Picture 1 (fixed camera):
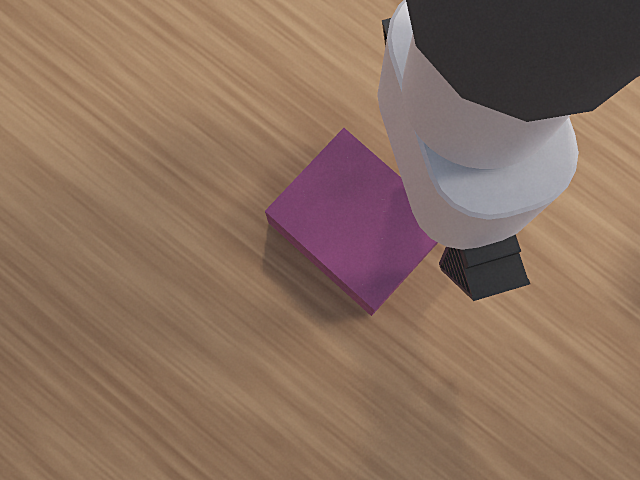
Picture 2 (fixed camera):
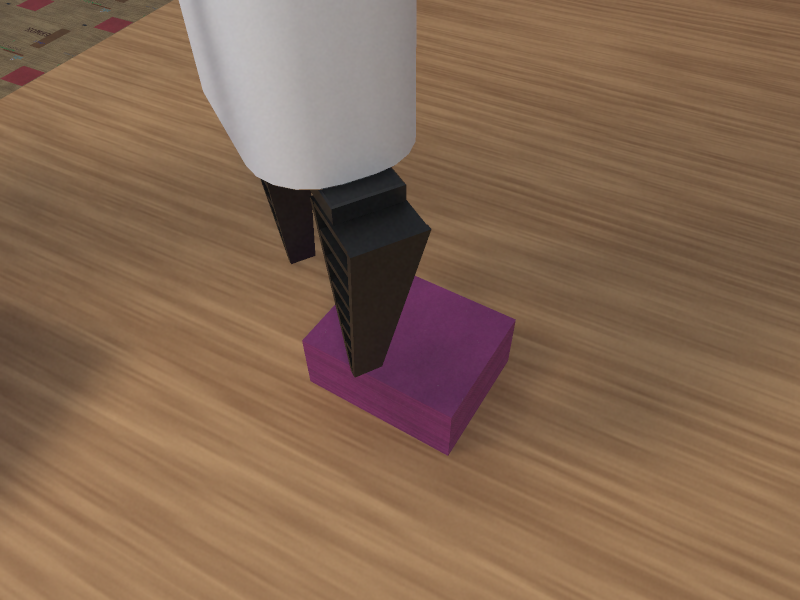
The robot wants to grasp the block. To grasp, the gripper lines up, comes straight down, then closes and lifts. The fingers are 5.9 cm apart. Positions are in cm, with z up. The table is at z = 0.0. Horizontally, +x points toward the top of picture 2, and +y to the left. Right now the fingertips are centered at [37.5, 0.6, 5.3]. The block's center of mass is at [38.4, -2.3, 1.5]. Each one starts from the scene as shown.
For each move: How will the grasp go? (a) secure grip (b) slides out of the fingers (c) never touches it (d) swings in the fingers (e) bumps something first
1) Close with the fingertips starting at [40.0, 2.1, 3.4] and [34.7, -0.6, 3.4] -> c
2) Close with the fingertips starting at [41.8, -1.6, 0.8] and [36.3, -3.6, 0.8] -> e
